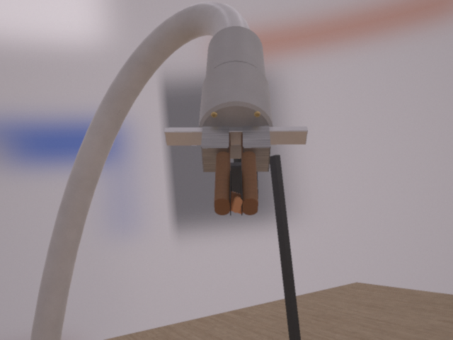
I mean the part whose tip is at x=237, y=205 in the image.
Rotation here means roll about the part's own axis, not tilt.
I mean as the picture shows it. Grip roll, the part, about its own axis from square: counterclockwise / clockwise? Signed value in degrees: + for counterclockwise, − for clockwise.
-18
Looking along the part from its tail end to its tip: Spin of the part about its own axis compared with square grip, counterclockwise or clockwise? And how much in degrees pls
18° counterclockwise
